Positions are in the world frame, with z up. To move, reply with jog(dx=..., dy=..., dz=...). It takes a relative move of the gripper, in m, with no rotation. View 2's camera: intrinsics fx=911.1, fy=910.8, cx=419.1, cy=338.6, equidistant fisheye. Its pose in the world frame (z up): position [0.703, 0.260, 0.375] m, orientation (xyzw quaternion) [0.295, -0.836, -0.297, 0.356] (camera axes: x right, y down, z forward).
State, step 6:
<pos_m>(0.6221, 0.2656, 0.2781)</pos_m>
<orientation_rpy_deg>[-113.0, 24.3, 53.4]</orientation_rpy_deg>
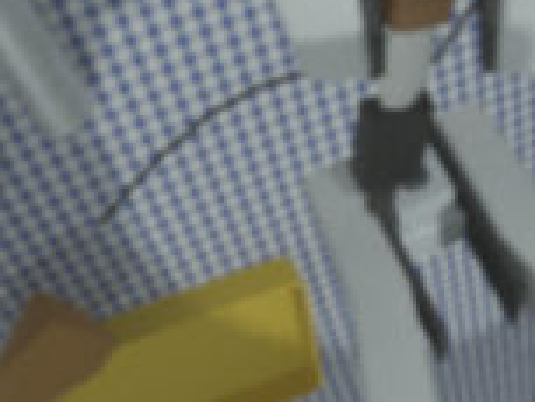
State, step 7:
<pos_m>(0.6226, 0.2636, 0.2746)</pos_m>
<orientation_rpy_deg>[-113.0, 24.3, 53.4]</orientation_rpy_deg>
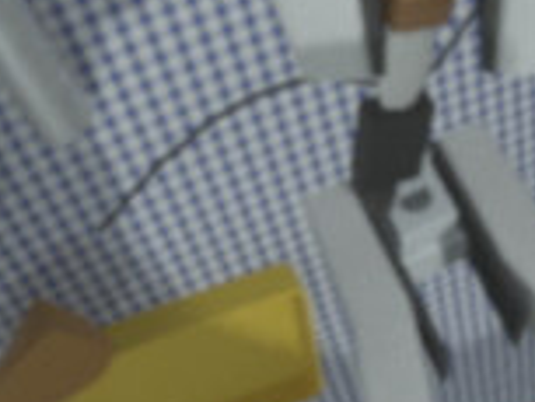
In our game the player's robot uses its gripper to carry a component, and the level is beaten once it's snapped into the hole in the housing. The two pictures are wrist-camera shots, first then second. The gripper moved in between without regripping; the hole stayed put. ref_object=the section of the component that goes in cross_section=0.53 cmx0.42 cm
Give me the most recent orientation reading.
[-113.0, 24.3, 53.4]
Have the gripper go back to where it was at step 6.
jog(dx=-0.0005, dy=0.0020, dz=0.0035)
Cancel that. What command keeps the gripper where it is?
jog(dx=0.0000, dy=0.0000, dz=0.0000)
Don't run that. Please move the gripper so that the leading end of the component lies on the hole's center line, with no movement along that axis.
jog(dx=-0.0032, dy=-0.0055, dz=0.0011)
